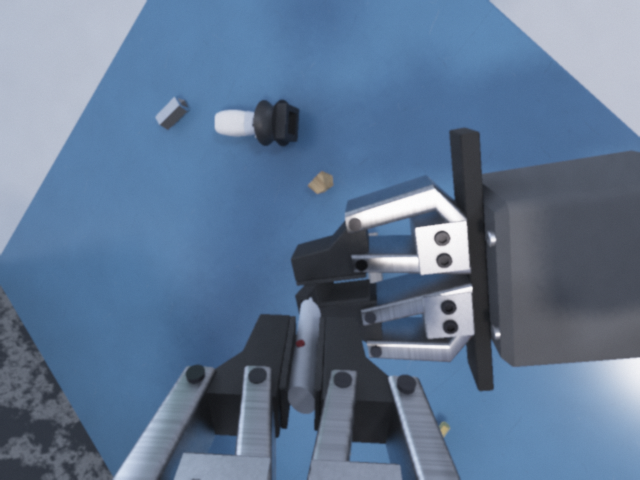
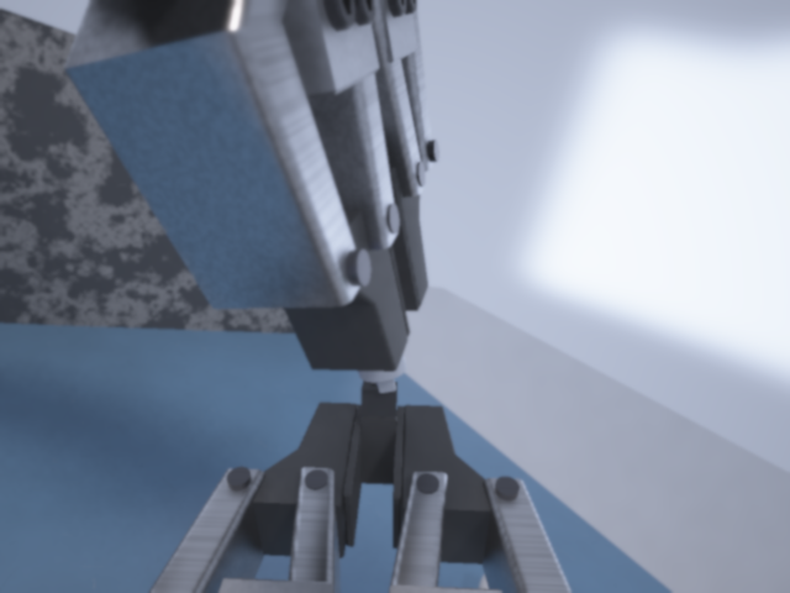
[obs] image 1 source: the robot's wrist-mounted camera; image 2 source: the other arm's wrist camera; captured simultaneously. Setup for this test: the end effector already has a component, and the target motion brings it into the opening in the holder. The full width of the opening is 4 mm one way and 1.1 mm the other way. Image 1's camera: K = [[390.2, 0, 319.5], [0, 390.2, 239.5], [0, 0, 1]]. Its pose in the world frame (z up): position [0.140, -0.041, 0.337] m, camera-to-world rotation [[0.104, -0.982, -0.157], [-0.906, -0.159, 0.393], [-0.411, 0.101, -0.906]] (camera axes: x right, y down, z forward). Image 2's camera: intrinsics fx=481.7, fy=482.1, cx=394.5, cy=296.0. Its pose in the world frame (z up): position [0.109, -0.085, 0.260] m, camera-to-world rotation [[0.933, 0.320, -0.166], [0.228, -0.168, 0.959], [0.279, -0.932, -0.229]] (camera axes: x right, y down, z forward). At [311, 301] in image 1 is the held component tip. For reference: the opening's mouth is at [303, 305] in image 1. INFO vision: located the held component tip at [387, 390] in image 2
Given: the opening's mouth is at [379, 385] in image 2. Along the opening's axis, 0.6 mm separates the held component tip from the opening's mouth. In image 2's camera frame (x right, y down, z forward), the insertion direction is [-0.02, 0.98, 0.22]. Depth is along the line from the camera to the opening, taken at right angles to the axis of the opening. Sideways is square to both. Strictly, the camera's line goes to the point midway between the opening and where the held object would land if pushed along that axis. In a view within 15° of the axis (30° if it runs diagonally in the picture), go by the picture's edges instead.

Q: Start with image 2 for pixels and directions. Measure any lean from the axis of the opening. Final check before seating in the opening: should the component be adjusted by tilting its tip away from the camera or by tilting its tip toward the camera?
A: It should be adjusted by tilting its tip 17.5° toward the camera.
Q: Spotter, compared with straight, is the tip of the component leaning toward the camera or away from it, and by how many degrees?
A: Away from the camera, 17.5°
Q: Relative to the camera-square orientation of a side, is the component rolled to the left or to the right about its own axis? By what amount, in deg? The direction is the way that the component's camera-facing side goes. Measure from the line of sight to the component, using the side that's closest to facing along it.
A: Unclear from this view: somewhere between 17.0° left and 17.0° right. A closer look or another angle would help.
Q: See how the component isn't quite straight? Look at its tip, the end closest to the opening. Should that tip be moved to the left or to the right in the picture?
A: Left
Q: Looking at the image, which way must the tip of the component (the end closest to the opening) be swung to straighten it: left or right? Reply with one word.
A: left
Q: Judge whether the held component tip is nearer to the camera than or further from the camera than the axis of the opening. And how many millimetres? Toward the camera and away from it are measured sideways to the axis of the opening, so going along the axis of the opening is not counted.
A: 4 mm nearer
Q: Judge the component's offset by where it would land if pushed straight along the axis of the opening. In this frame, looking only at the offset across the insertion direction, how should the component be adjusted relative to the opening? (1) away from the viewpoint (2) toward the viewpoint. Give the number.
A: 1
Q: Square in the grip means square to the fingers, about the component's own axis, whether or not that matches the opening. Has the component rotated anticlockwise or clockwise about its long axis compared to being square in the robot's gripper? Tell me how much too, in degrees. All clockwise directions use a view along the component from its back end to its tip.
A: 17.0° anticlockwise
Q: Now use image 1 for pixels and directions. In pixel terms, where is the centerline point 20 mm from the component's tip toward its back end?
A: [307, 343]
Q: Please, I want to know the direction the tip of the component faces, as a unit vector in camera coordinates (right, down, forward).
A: [0.05, -0.50, 0.86]
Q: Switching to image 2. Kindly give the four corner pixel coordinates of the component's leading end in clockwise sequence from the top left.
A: [379, 390], [396, 387], [396, 390], [379, 393]
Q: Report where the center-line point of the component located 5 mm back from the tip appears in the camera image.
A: [383, 373]
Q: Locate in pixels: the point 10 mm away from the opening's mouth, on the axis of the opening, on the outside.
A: [379, 343]
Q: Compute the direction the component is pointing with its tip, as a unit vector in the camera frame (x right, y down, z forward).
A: [0.18, 0.85, 0.50]
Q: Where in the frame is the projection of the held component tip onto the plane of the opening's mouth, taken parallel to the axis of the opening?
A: [387, 393]
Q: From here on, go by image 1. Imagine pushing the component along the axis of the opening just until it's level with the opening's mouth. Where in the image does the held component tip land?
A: [312, 300]
